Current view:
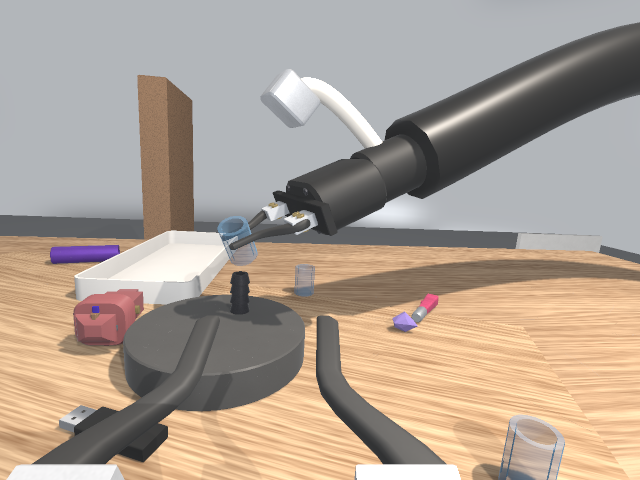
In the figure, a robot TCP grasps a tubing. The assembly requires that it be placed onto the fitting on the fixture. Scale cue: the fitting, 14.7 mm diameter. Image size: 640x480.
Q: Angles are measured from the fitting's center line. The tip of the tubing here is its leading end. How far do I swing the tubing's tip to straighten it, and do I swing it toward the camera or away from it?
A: 30°, toward the camera
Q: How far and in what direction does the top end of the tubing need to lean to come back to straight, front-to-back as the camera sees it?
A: 30° away from the camera
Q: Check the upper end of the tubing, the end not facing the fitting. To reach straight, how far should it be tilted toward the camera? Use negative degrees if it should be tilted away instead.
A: -30°
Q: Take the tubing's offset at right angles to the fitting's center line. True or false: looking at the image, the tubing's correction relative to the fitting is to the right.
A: False
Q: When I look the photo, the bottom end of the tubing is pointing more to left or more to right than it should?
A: right
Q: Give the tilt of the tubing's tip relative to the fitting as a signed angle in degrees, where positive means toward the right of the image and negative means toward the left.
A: +15°
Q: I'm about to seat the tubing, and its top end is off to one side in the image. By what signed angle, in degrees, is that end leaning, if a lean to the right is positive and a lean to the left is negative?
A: -15°
